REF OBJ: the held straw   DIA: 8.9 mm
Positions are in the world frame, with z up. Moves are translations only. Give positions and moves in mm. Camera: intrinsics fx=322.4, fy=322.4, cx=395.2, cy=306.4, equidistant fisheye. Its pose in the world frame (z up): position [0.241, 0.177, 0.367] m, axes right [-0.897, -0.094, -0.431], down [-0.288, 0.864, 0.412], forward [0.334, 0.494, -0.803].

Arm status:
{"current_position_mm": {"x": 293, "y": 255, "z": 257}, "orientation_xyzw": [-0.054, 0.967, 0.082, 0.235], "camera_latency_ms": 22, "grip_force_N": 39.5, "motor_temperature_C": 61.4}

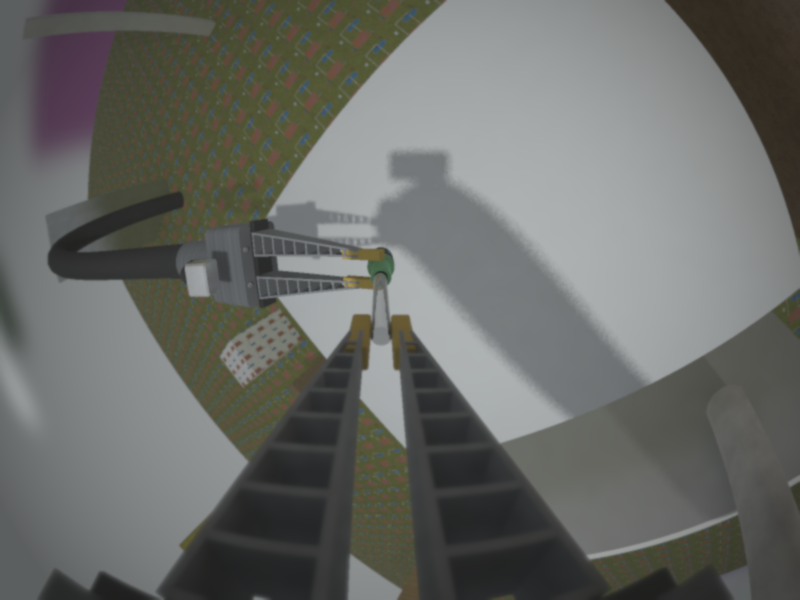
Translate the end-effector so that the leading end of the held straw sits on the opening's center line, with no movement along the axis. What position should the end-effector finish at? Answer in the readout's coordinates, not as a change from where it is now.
{"x": 293, "y": 255, "z": 257}
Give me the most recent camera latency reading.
22 ms
